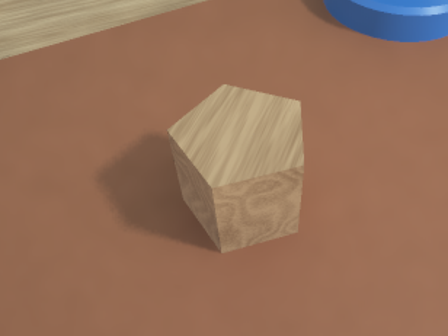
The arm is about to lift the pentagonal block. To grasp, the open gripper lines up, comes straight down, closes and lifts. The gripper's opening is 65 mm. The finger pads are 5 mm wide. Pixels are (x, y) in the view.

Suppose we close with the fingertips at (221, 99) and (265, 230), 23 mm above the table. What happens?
It's held firmly, and lifts cleanly.
